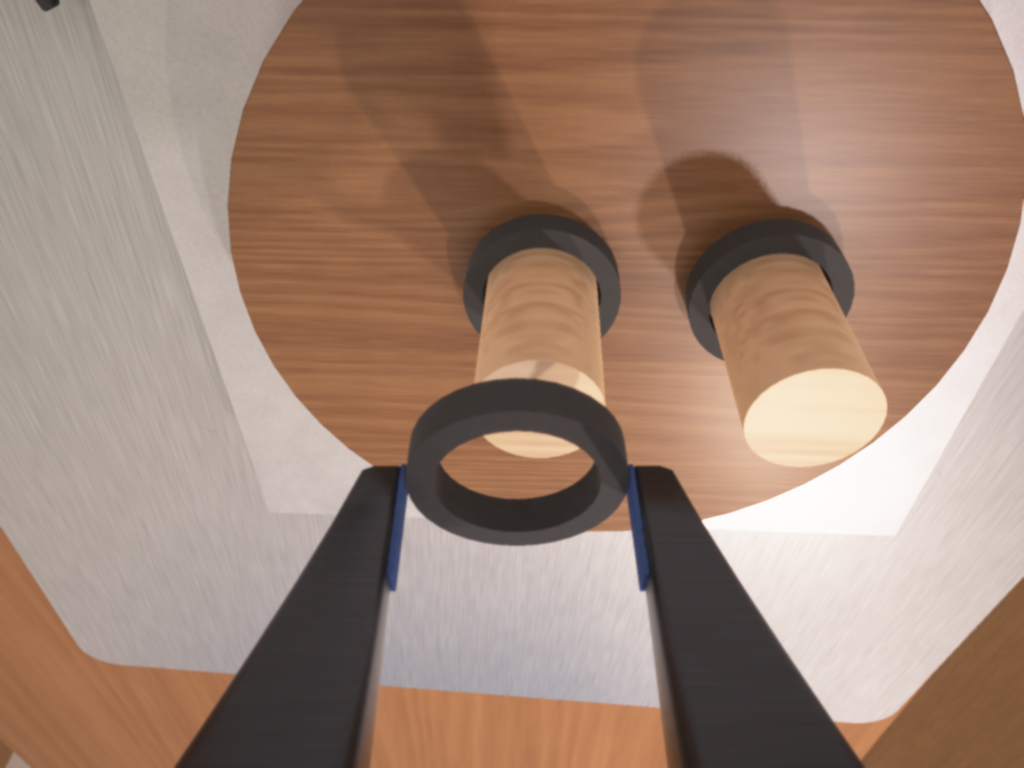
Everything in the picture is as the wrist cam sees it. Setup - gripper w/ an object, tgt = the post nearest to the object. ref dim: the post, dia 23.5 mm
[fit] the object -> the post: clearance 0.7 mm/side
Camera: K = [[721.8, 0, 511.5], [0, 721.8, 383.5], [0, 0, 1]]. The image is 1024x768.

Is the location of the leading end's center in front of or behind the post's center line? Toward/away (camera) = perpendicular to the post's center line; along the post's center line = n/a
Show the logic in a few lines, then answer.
Leading end at (517, 451), post at (538, 412)
Gap along the axis ≈ 14.5 mm
Pushed straight on, it lands at (520, 389)
Its miss has a component of 21.8 px toward the viewer
Scale that way ≈ 4.27 px/mm
Offset = 21.8 / 4.27 = 5.1 mm
Answer: In front
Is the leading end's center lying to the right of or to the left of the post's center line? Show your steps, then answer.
Leading end at (517, 451), post at (538, 412)
Gap along the axis ≈ 14.5 mm
Pushed straight on, it lands at (520, 389)
Its miss has a component of 18.3 px to the left
Scale that way ≈ 5.8 px/mm
Offset = 18.3 / 5.8 = 3.2 mm
Answer: Left
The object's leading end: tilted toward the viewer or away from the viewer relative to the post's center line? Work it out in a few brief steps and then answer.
Leading end at (517, 451)
10 mm back along its center line: (517, 505)
If it were straight, that would be at (514, 502)
The difference has a component of 3.3 px away from the viewer
At about 4.42 px/mm, that's 3.3 / 4.42 = 0.7 mm
Its tail end leans asin(0.7 / 10) = 4° that way, so its leading end points toward the viewer
Answer: Toward
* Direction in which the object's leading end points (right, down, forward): [0.00, -0.72, 0.70]
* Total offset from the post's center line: 6.0 mm
